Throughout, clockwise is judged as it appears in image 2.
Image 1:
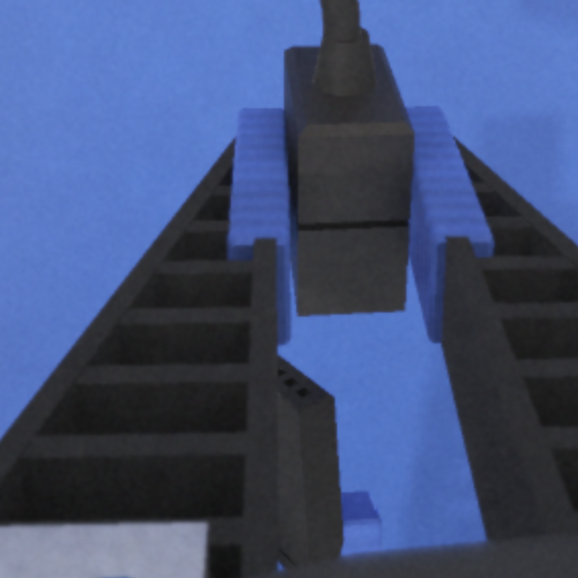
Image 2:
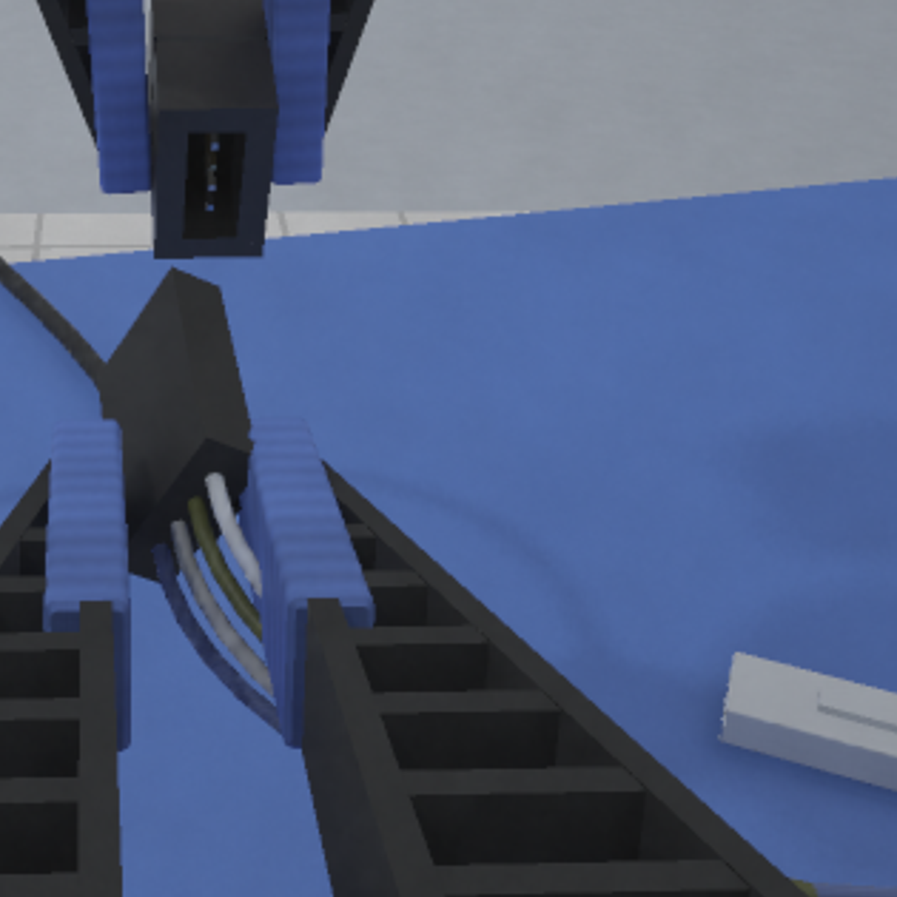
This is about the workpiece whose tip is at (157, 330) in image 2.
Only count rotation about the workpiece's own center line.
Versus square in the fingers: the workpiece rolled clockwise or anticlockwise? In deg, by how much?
Clockwise, 28.7°
